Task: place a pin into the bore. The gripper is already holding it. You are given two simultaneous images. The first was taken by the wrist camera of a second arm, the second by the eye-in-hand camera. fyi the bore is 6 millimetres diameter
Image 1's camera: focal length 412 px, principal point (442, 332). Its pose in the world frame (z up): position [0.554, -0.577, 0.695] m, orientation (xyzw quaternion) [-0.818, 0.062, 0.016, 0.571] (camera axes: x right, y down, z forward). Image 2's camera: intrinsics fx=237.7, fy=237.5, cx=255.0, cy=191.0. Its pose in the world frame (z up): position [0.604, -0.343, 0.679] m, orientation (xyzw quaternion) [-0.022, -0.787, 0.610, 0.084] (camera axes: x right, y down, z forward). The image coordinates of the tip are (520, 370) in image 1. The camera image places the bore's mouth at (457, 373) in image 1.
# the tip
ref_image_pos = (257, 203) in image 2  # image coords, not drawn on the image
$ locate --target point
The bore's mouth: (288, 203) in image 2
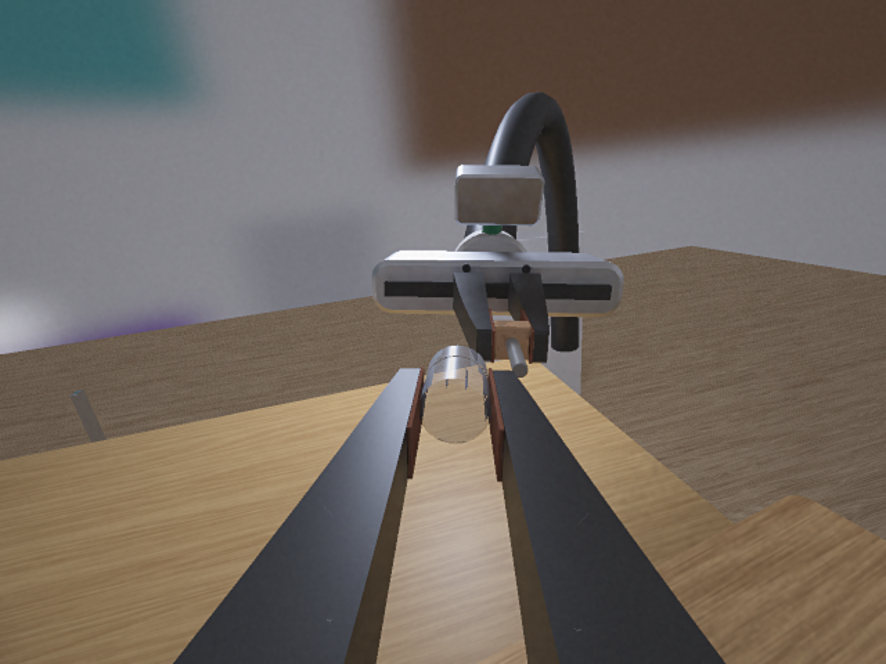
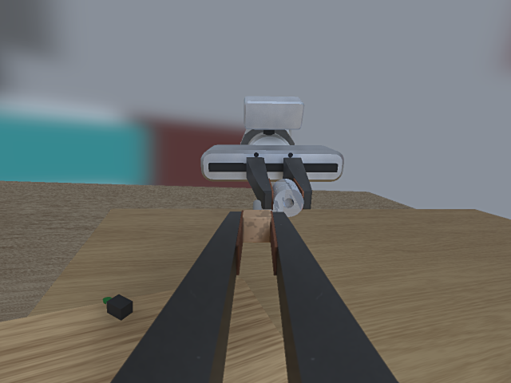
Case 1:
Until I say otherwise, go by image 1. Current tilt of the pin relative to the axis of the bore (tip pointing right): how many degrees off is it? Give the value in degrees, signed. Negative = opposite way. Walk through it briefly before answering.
Tip at (520, 370)
30 mm back along its center line: (510, 338)
If it were straight, that would be at (510, 338)
The difference has a component of 0.0 px left
At about 2.8 px/mm, that's 0.0 / 2.8 = 0.0 mm
Its tail end leans asin(0.0 / 30) = 0° that way
So: 0
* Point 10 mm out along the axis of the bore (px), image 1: (458, 361)
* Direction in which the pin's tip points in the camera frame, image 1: [-0.06, 0.29, -0.95]
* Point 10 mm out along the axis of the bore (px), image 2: (291, 209)
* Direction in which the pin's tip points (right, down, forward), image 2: [0.01, -0.30, 0.95]
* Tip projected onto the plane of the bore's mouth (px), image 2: (257, 202)
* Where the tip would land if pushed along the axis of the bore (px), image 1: (521, 373)
